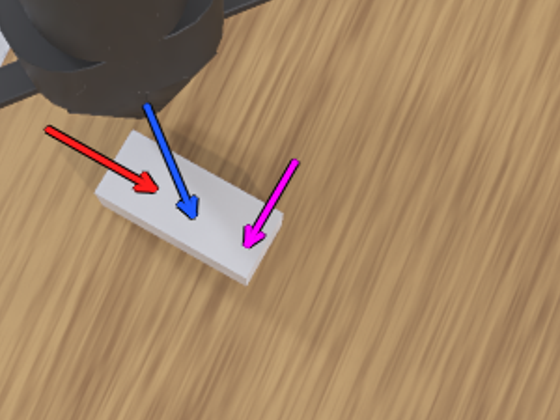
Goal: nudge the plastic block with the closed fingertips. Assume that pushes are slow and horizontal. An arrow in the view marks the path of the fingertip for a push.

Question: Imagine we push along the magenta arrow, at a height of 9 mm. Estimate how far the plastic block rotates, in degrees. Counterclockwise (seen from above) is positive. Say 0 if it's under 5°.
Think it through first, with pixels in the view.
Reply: The push goes from (295, 162) to (247, 244).
In the view, it goes mostly down.
The center of mass is at (190, 209).
The push's line passes right of the center of mass.
Pushing down, right of the center of mass, turns it clockwise.
Answer: -32
